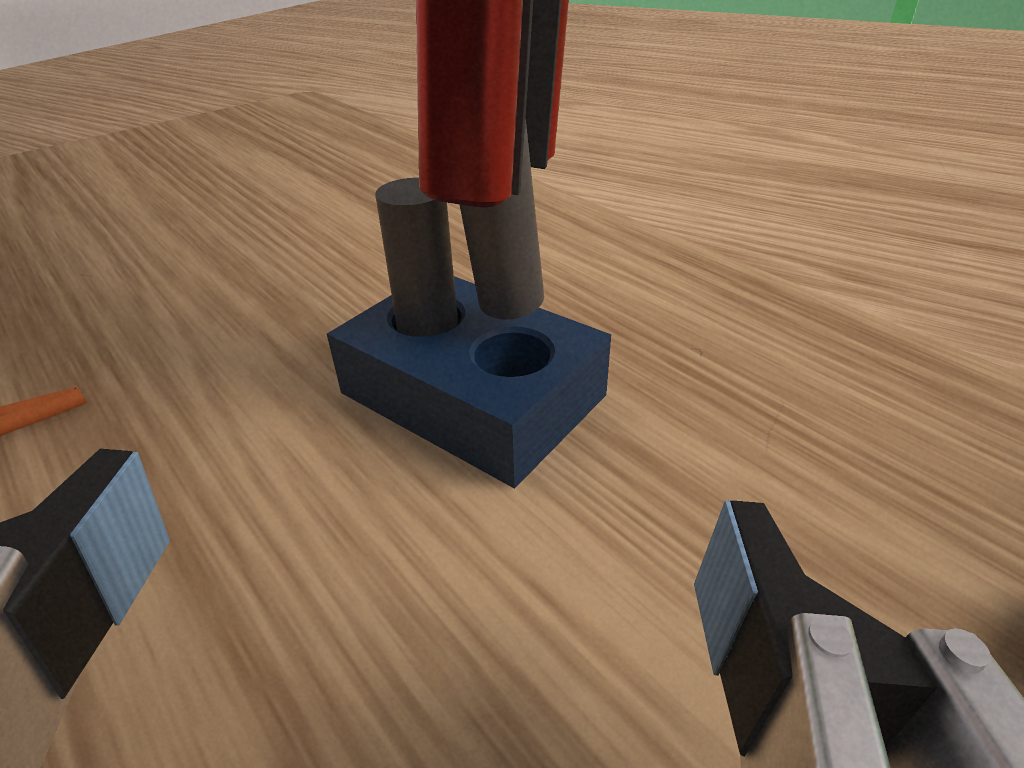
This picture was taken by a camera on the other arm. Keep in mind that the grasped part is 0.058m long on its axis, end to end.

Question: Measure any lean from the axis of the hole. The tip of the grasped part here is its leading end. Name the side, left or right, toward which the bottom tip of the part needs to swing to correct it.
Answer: left
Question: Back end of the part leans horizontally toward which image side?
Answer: Left
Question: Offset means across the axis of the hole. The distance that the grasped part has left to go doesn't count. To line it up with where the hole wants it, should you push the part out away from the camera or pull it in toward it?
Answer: Pull in
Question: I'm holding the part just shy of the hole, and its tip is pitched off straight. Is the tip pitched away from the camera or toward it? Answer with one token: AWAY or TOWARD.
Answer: AWAY
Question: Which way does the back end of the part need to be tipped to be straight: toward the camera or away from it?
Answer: The back end needs to be tipped away from the camera.
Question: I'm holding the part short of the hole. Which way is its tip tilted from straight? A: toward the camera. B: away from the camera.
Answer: B
